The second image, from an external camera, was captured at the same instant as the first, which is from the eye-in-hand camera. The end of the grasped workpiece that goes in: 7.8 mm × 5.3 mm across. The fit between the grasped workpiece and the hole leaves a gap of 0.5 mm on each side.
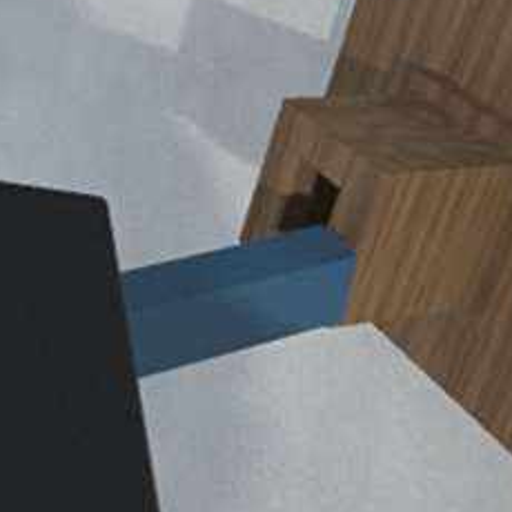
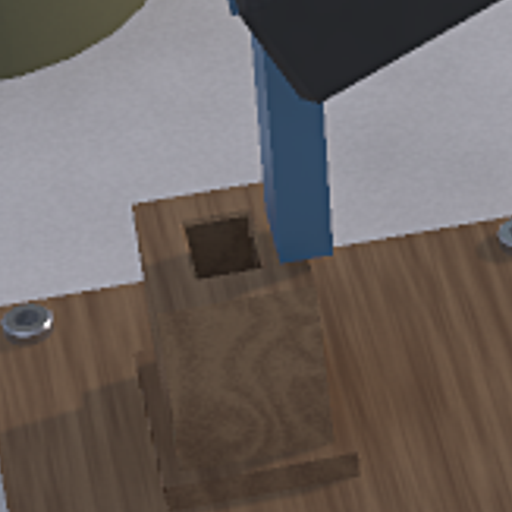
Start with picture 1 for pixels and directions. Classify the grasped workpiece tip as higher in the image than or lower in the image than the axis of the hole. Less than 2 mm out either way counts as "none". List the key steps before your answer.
Tip at (332, 273), hole at (304, 210)
Gap along the axis ≈ 1.6 mm
Pushed straight in, it lands at (344, 271)
Its miss has a component of 65.2 px toward the bottom of the picture
Scale that way ≈ 10.23 px/mm
Offset = 65.2 / 10.23 = 6.4 mm
Answer: lower

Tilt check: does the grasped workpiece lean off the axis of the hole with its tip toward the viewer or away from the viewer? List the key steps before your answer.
If it were straight, the grasped workpiece would be seen about 48° from end-on
It's seen about 52° from end-on
Its rear end leans 52 - 48 = 4° away from the viewer, so its tip points toward the viewer
Answer: toward

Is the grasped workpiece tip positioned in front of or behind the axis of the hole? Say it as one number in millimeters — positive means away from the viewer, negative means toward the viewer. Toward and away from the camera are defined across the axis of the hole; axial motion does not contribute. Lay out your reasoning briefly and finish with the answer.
Picture 1: tip at (332, 273), hole at (304, 210)
Picture 2: tip at (299, 232), hole at (222, 244)
Let g be the gap along the axis, d the offset away from picture 1's camera, and s the offset downward in picture 1
s ≈ 6.4 mm
In picture 1 it looks -1.8 mm out along the axis: 0.76 g + 0.66 d - 0.02 s = -1.8
In picture 2 it looks 0.2 mm out along the axis: 0.8 g - 0.41 d - 0.45 s = 0.2
Solving: g = 1.6 mm, d = -4.4 mm
Answer: -4.4
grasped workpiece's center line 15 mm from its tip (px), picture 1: (205, 305)
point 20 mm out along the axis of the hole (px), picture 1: (141, 224)
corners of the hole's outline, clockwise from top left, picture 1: (297, 157), (337, 189), (311, 264), (273, 229)
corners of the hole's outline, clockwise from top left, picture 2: (183, 223), (247, 212), (261, 265), (197, 277)
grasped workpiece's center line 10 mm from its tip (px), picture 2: (293, 156)
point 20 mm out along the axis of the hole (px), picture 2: (199, 76)
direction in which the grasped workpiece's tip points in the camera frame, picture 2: [-0.04, 0.68, 0.73]
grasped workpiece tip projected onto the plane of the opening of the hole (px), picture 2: (300, 245)
